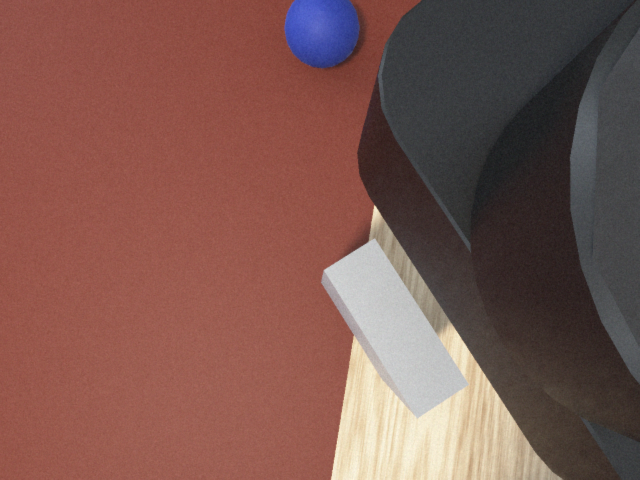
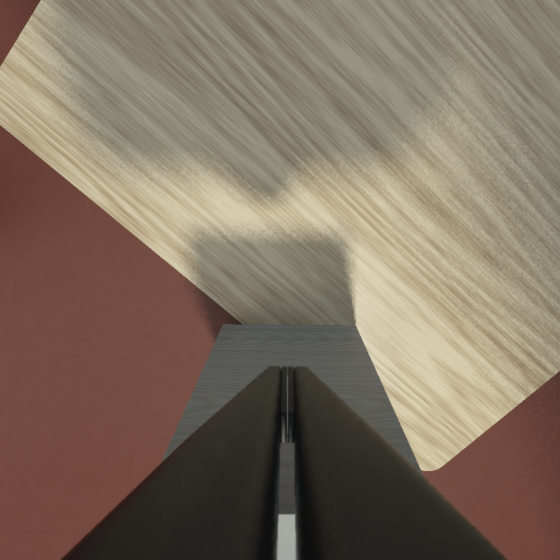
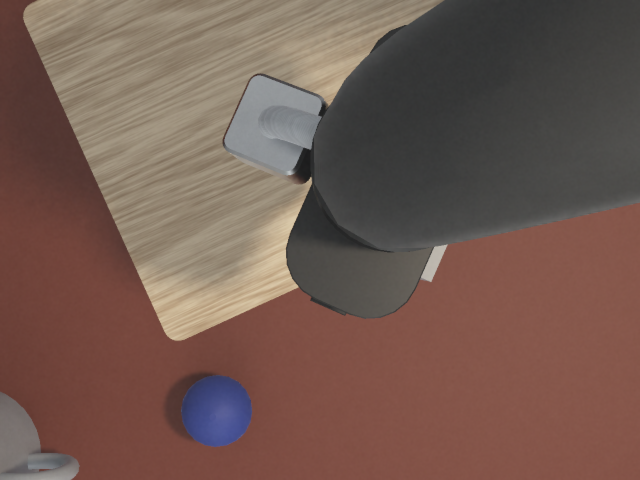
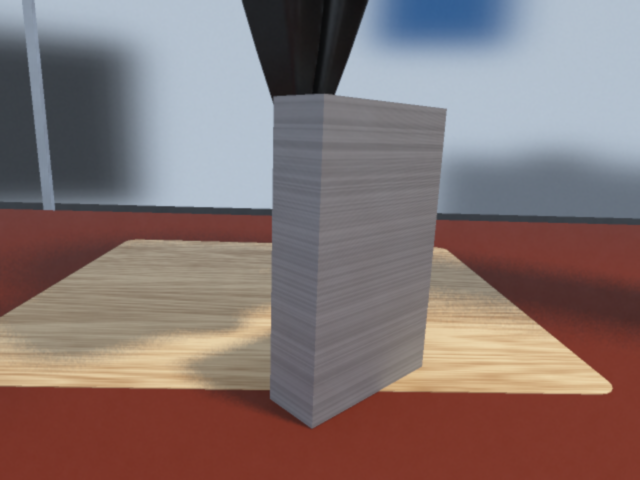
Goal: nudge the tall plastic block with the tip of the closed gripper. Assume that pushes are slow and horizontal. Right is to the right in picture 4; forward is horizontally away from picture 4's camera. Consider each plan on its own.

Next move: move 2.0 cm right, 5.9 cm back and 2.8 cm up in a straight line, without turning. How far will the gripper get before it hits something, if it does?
About 2.1 cm

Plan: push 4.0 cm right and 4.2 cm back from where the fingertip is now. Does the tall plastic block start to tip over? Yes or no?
Yes

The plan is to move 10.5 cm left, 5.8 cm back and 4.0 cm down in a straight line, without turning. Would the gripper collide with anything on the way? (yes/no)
no
